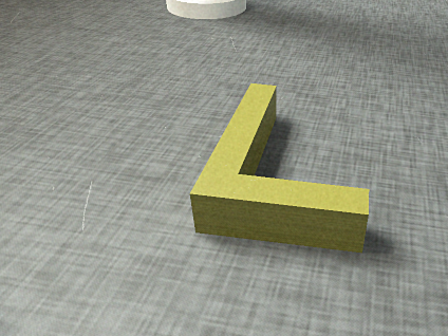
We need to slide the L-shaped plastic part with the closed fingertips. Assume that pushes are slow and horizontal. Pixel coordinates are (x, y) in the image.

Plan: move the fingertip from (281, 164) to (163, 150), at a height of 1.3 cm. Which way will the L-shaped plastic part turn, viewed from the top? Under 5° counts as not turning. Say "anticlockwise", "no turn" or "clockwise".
anticlockwise
